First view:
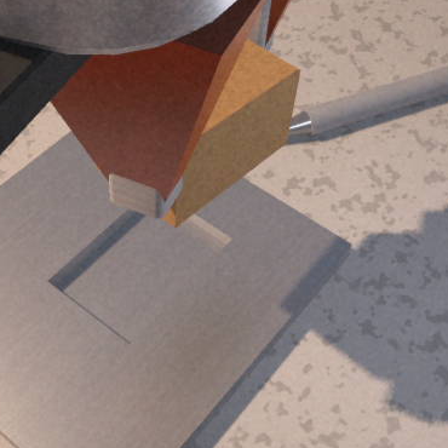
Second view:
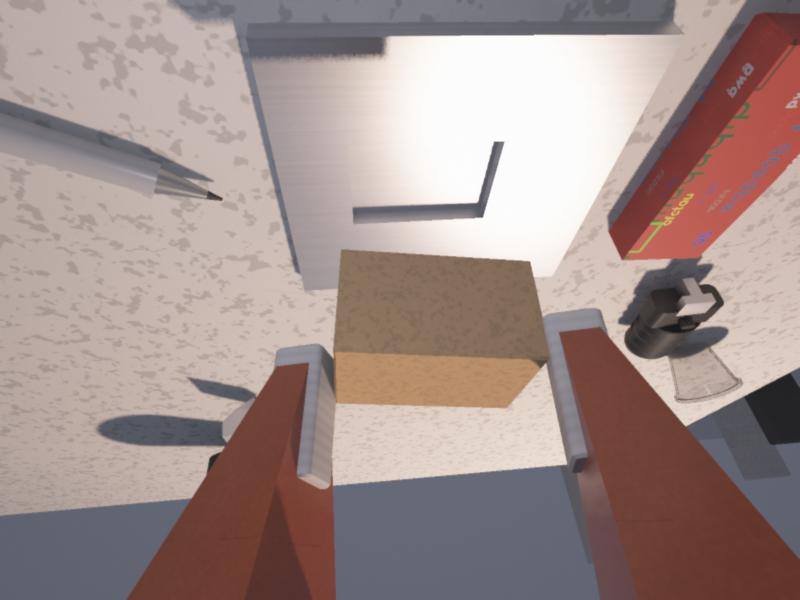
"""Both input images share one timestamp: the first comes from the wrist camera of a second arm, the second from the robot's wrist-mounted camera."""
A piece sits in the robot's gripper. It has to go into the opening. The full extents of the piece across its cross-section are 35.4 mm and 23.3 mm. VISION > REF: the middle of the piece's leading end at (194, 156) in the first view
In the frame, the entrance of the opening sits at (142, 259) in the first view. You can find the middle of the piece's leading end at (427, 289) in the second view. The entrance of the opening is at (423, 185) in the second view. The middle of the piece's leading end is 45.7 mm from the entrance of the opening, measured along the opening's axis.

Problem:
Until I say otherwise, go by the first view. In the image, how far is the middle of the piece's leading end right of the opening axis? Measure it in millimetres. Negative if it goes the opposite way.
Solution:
14.5
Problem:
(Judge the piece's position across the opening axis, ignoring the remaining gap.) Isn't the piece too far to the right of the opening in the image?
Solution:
Yes
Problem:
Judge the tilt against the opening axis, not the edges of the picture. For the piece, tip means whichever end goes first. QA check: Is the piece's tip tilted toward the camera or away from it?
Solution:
The tip is tilted 4° toward the camera.
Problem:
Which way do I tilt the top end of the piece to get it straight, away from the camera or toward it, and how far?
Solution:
Toward the camera, 4 degrees
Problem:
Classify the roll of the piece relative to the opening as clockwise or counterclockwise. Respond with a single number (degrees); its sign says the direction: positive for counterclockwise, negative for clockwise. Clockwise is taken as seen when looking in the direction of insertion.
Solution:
-4
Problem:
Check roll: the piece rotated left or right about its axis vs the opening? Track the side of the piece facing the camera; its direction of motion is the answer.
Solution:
Left
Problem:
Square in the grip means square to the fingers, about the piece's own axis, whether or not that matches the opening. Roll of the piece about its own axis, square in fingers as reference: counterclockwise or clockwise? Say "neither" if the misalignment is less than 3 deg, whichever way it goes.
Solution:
Clockwise
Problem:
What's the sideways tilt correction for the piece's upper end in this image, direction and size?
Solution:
Left, 4°
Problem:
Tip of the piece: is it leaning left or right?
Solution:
Left.
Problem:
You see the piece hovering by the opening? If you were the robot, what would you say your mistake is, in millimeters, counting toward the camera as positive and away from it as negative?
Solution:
+5.3 mm
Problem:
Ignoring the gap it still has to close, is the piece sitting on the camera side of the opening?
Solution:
Yes
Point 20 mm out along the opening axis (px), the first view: (135, 214)
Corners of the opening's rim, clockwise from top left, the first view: (47, 281), (152, 186), (232, 238), (129, 344)
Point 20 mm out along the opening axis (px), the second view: (433, 238)
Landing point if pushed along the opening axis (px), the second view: (403, 146)
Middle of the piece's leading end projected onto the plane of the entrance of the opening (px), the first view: (197, 271)
